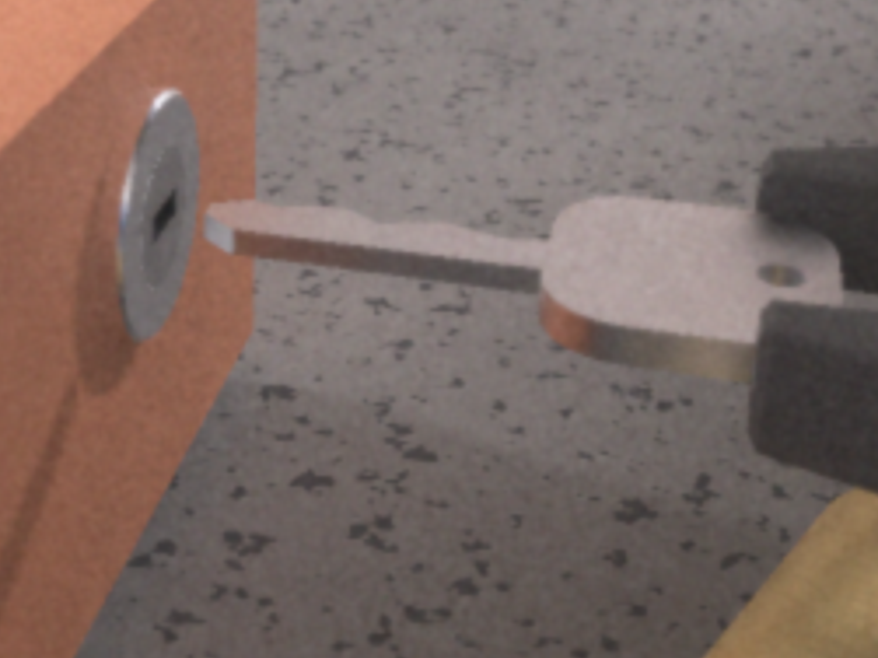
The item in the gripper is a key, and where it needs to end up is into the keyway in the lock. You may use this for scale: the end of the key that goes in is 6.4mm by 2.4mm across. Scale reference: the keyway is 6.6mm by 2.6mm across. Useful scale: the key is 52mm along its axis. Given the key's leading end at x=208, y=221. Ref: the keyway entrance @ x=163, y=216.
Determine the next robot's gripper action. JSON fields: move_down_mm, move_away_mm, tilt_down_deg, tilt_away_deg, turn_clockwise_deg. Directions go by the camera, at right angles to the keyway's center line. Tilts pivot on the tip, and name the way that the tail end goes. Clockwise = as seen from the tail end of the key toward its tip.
{"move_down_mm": 0.1, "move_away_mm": 0.0, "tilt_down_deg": 0, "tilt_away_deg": 0, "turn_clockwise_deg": 0}
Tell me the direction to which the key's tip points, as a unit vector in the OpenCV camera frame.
[-0.97, -0.11, 0.20]
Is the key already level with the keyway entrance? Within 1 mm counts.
No
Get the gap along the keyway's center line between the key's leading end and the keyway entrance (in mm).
4.0 mm
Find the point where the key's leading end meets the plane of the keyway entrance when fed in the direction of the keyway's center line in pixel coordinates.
x=163, y=215
